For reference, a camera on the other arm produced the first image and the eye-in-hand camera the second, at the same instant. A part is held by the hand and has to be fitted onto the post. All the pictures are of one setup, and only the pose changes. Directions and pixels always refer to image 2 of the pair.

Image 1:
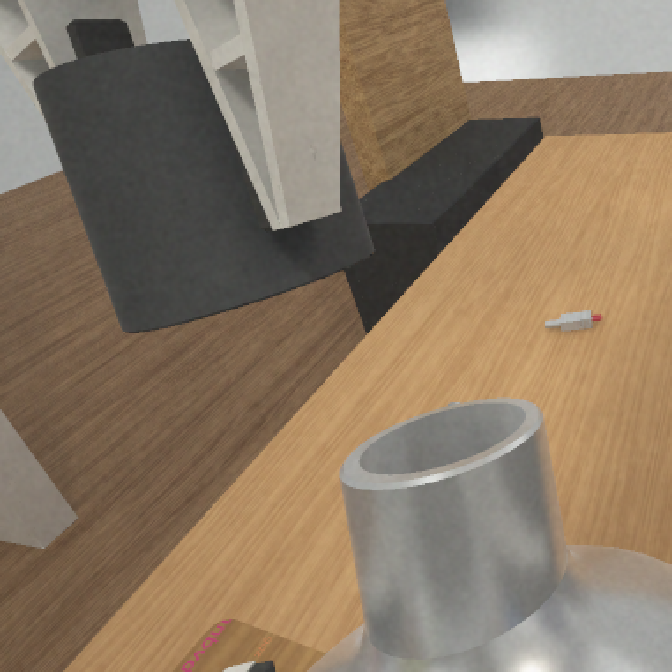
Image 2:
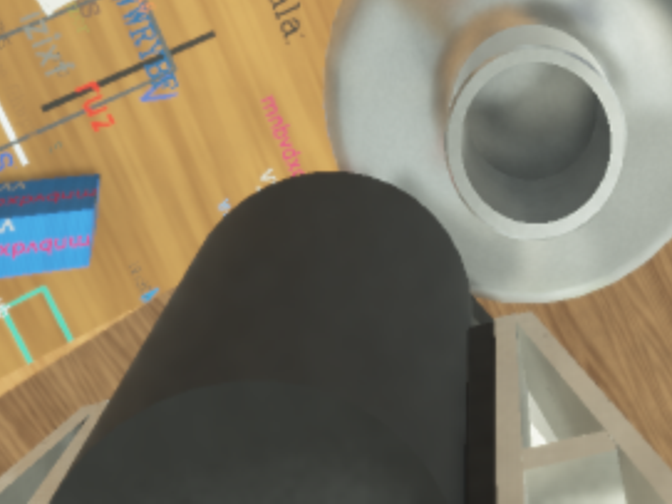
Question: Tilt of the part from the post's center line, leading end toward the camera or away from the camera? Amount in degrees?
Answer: toward, 8 degrees
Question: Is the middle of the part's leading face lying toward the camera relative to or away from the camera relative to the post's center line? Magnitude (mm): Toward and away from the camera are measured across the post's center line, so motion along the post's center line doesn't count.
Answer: away, 13 mm
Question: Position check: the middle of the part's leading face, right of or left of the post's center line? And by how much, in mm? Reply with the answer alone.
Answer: left, 18 mm
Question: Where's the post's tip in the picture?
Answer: (536, 141)
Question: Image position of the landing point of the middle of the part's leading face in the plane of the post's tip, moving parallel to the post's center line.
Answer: (361, 234)
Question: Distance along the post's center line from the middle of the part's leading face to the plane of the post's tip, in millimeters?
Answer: 20 mm

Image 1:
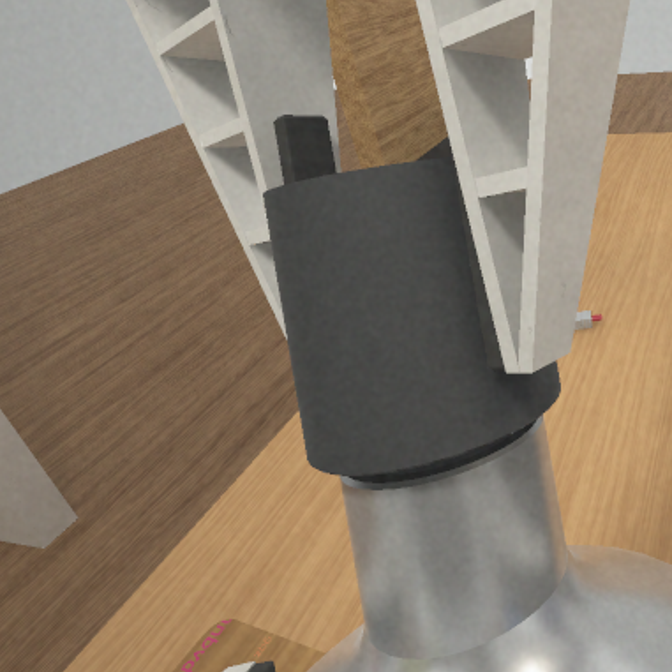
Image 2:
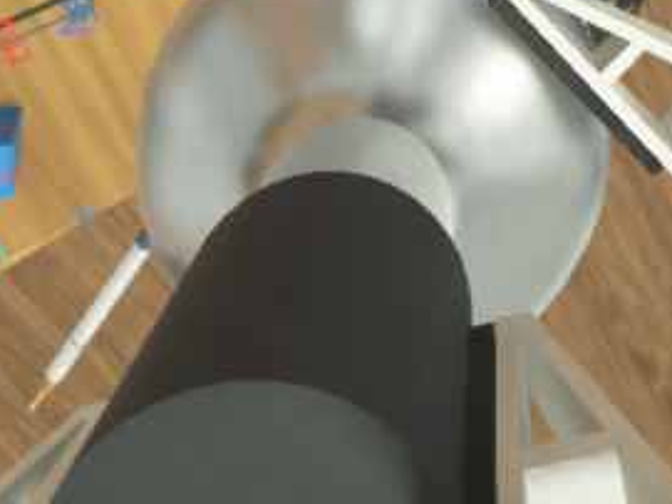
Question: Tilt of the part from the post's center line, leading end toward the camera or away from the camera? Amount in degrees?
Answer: 0 degrees
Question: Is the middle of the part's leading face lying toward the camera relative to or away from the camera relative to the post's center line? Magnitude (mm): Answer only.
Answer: 0 mm
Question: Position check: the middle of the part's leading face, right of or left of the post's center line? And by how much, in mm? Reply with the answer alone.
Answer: 0 mm
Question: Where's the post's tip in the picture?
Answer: (330, 303)
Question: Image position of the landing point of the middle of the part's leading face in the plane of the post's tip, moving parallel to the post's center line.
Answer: (330, 303)
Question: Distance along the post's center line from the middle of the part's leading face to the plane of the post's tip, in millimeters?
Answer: 2 mm

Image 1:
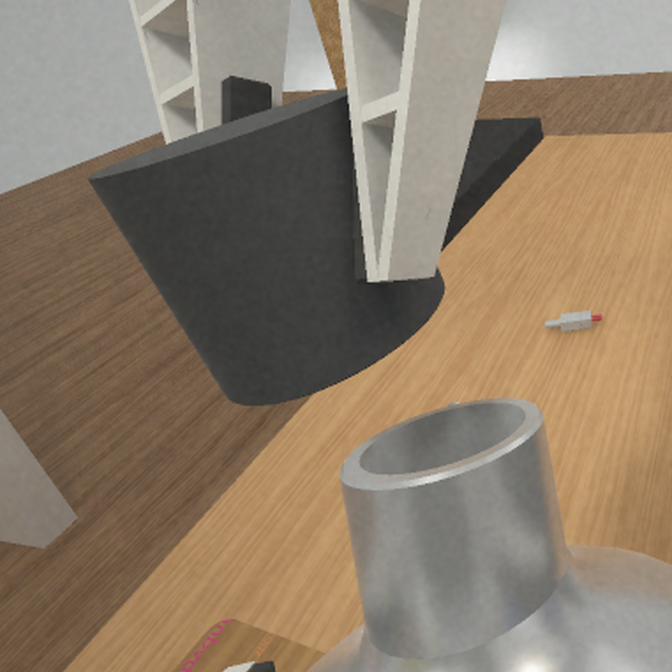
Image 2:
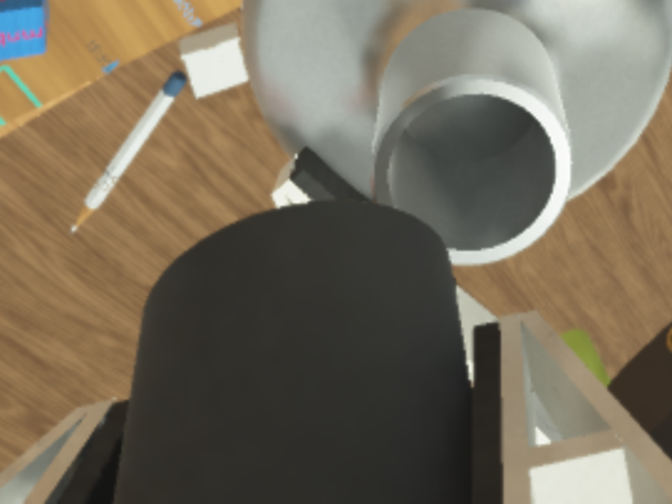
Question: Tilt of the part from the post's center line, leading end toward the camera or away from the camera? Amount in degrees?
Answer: toward, 19 degrees
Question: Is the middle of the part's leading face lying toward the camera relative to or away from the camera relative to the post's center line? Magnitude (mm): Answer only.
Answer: away, 4 mm
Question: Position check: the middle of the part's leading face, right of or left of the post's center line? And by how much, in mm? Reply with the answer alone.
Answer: left, 15 mm
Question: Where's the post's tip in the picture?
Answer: (473, 173)
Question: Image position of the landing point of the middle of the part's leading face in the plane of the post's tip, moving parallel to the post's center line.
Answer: (323, 207)
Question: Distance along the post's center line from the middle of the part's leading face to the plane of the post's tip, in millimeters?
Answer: 12 mm
